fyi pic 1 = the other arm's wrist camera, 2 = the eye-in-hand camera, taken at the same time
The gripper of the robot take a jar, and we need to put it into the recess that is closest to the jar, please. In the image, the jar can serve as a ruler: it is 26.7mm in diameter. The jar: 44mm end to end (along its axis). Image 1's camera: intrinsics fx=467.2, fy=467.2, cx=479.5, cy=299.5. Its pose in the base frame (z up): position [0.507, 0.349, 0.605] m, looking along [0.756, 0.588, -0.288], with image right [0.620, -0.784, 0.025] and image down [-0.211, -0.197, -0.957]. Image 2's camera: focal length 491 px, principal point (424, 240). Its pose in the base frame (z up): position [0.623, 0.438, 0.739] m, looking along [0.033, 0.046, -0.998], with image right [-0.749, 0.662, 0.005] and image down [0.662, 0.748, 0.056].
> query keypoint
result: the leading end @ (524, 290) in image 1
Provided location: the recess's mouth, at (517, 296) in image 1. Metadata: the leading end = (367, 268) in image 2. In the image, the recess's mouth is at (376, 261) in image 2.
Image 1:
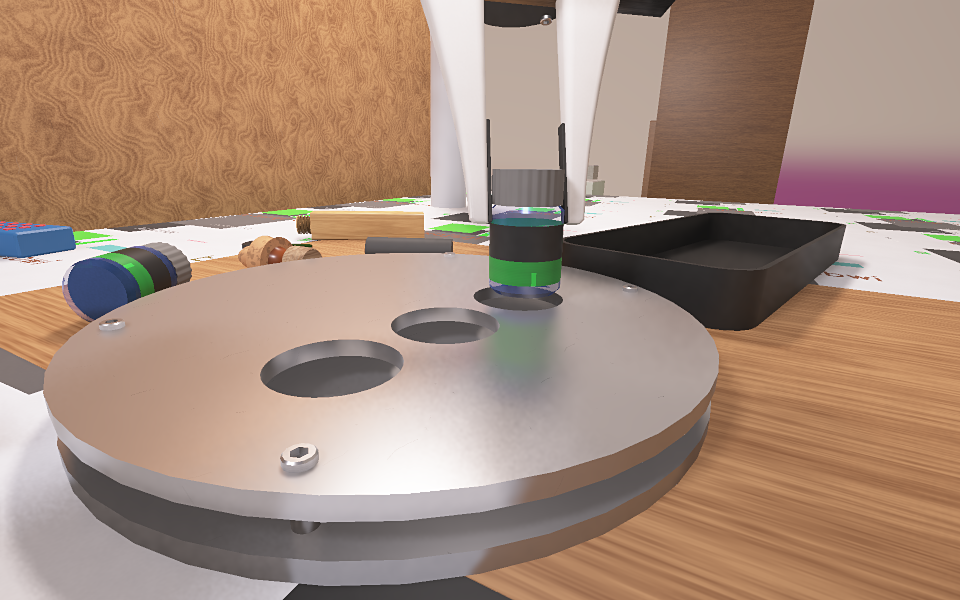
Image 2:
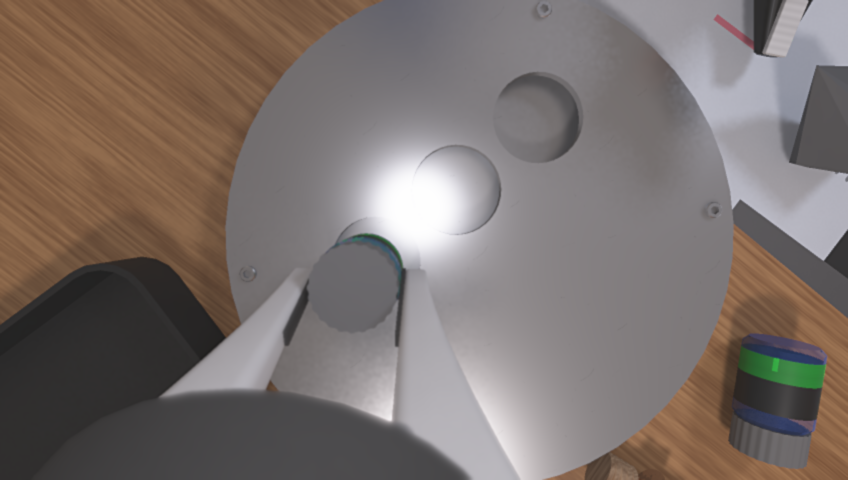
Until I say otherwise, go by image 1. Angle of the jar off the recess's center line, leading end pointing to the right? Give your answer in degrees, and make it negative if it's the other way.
1
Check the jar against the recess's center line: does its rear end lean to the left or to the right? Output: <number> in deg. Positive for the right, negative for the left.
-1
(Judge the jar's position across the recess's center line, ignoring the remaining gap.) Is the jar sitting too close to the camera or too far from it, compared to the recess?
Too far
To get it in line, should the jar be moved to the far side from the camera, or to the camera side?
To the camera side, 3.4 mm.
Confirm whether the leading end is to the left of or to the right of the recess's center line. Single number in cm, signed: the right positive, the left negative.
0.21
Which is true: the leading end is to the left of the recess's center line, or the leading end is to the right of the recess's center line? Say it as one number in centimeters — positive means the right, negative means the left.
0.21
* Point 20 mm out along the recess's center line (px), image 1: (520, 243)
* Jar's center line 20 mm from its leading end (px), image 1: (525, 237)
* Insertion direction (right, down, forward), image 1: [-0.02, 0.96, 0.29]
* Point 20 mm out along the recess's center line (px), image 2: (370, 267)
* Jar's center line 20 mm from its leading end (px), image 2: (361, 276)
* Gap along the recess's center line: 0.19 cm
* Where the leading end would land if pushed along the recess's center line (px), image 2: (368, 268)
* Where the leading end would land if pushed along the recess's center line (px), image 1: (523, 294)
